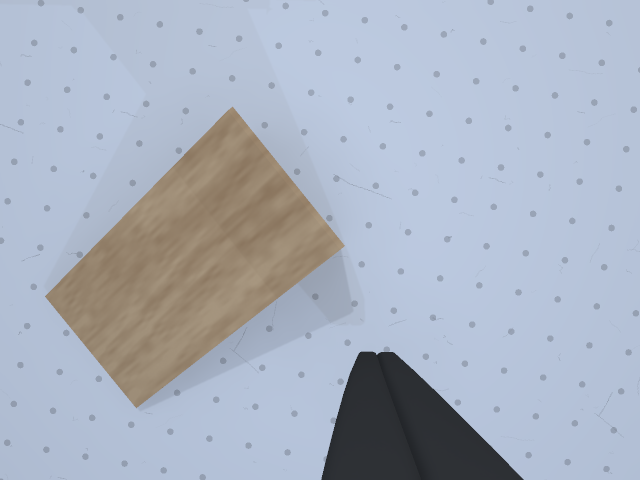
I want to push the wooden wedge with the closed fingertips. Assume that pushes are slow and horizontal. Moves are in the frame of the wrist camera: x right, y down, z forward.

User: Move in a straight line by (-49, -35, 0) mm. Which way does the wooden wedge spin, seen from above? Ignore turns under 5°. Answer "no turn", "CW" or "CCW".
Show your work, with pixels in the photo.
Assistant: The push goes from (376, 364) to (246, 272).
In the photo, it goes mostly left.
The center of mass is at (215, 247).
The push's line passes through the center of mass.
Pushing left, through the center of mass, slides it with almost no turn.
Answer: no turn
